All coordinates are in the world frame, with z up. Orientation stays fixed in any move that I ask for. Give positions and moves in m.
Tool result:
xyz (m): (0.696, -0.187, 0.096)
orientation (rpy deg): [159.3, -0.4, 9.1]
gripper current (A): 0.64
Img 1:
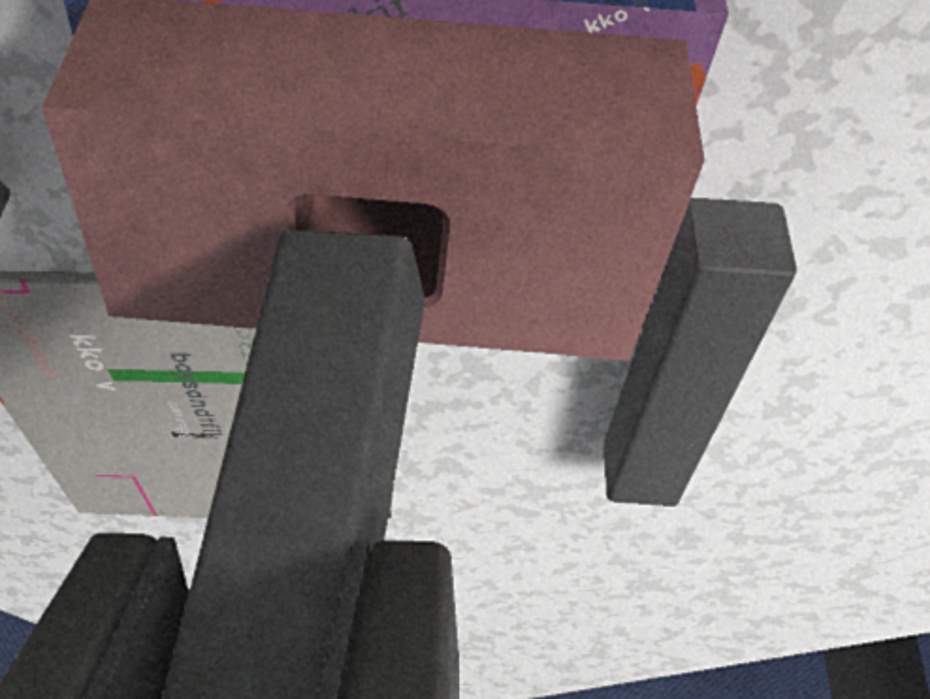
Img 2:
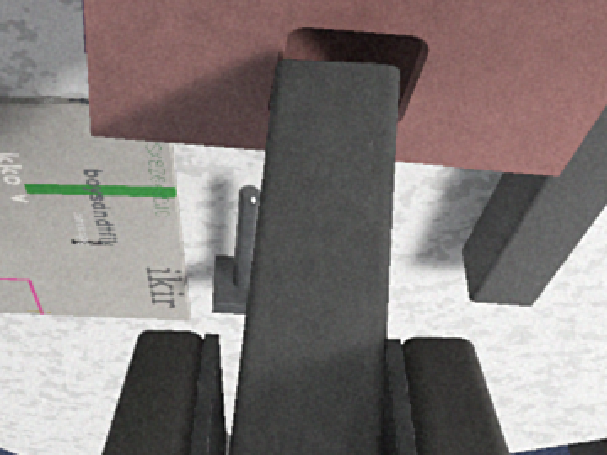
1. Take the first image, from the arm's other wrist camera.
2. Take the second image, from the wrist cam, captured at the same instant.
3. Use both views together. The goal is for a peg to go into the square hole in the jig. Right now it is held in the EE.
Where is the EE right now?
(0.696, -0.187, 0.096)
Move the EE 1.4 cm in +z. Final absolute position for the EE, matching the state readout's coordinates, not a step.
(0.696, -0.187, 0.110)
